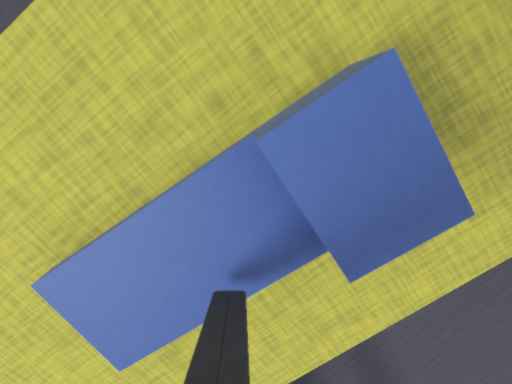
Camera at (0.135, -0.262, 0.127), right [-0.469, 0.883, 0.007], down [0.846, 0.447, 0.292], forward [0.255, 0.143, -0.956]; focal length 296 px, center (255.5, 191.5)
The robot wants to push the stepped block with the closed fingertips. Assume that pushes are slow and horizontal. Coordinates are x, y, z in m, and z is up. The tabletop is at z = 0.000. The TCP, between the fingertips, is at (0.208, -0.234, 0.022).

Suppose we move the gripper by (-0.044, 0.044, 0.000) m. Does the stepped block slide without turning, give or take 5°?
Yes.
